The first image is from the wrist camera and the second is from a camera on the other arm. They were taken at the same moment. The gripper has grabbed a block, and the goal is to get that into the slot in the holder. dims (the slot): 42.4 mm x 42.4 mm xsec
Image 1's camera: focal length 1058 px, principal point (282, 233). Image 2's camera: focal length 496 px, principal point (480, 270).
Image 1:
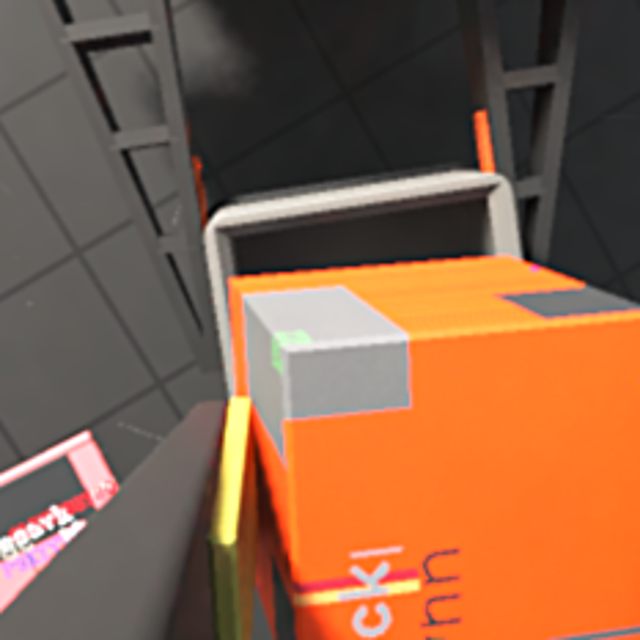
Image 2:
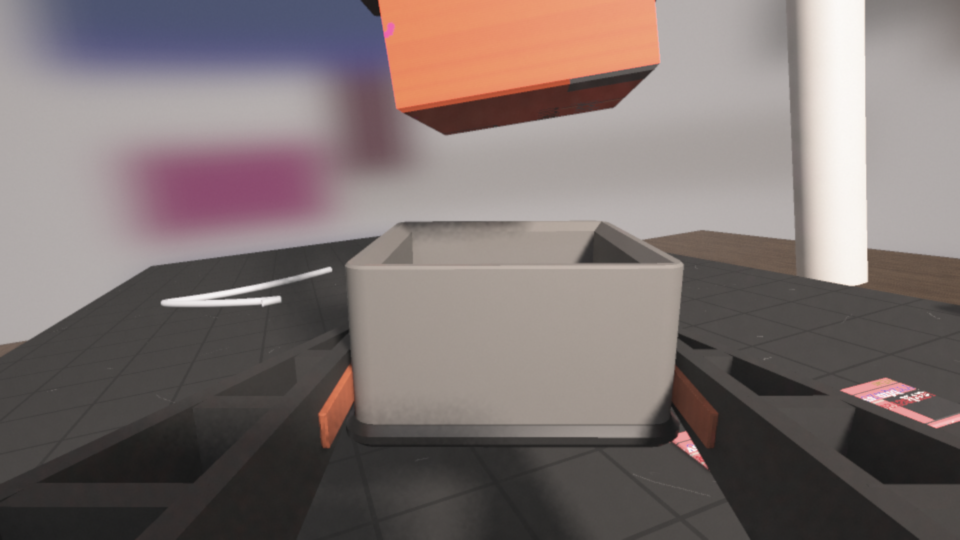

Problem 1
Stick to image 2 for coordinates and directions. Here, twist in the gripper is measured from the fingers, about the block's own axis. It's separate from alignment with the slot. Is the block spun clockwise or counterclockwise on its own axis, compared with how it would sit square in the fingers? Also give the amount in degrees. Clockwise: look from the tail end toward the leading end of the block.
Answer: 0°
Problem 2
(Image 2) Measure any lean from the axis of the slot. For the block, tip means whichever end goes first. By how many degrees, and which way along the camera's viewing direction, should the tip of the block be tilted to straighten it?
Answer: 3° away from the camera
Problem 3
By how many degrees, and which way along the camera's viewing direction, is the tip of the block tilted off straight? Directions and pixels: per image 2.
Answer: 3° toward the camera
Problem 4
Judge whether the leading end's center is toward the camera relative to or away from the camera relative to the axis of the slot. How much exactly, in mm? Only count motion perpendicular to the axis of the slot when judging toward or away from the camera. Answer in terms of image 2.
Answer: away, 3.5 mm
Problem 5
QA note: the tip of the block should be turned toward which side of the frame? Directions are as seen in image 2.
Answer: Left
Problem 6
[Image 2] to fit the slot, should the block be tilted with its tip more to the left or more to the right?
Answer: left
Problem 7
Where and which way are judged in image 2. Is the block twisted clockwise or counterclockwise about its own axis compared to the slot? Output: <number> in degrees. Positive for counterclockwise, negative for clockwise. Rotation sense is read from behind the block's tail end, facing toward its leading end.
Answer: -5
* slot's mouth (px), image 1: (379, 347)
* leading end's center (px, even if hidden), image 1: (376, 405)
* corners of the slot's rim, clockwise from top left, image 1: (228, 238), (490, 197), (526, 454), (269, 495)
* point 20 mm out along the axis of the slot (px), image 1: (395, 373)
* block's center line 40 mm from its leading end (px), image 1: (478, 514)
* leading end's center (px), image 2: (526, 110)
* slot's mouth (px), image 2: (507, 237)
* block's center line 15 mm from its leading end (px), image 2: (515, 24)
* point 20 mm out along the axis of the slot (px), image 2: (507, 128)
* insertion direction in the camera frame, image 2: [0.00, 0.97, 0.23]
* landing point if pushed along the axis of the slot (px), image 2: (524, 234)
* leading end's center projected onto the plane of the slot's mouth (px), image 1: (360, 370)
